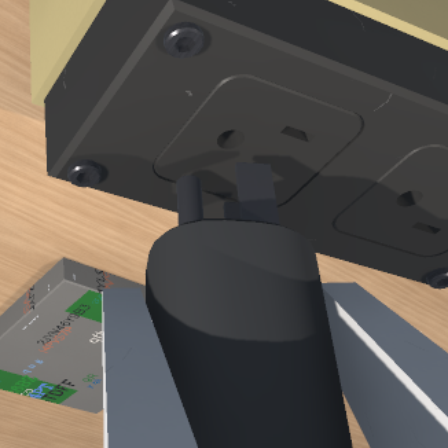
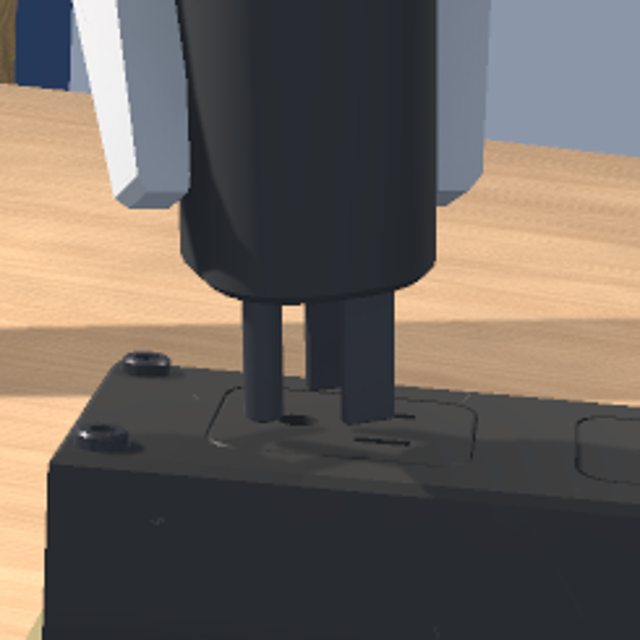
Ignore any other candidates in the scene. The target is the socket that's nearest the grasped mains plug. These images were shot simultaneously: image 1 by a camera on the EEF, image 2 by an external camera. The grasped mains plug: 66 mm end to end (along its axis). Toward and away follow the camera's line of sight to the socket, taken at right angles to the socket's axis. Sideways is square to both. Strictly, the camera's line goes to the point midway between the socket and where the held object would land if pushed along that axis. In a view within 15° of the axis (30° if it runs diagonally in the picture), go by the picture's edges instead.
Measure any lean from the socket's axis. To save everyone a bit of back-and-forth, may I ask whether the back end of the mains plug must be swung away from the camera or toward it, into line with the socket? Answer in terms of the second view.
Away
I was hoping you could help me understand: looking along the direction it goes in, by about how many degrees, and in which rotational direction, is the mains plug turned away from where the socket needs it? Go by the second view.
25° counterclockwise
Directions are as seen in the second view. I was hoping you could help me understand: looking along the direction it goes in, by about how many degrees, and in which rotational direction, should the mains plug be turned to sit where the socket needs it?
25° clockwise
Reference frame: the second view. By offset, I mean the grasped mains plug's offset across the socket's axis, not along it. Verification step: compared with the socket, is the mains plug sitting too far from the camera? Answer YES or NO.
NO
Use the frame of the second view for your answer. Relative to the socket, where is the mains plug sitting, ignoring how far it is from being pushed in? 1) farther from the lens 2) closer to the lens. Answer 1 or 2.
2
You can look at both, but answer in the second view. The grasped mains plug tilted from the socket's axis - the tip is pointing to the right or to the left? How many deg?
right, 5°
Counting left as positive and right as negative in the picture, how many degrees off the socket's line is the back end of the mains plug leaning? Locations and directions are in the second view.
5°
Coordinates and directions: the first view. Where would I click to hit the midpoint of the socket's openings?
(256, 147)
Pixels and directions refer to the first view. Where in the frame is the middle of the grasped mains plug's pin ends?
(219, 182)
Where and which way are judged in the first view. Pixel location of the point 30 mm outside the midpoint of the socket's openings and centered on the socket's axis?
(299, 281)
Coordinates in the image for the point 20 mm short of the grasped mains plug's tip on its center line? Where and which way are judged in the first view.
(227, 273)
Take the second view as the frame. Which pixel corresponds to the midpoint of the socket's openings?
(344, 424)
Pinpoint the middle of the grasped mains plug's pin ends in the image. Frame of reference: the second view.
(310, 410)
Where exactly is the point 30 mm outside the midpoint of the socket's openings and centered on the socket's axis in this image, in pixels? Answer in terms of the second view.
(364, 181)
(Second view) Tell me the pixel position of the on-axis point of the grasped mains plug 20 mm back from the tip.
(307, 249)
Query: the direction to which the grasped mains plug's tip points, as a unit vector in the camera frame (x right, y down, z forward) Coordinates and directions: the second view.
[0.04, 0.87, 0.50]
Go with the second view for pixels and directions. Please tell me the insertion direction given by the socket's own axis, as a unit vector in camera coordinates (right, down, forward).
[-0.06, 0.91, 0.42]
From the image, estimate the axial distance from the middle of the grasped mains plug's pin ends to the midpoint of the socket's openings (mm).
3.6 mm
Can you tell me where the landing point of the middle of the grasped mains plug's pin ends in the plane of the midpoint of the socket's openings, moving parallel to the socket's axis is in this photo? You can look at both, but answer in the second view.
(308, 439)
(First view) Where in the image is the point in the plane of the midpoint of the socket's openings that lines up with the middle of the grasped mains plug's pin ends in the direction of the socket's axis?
(215, 168)
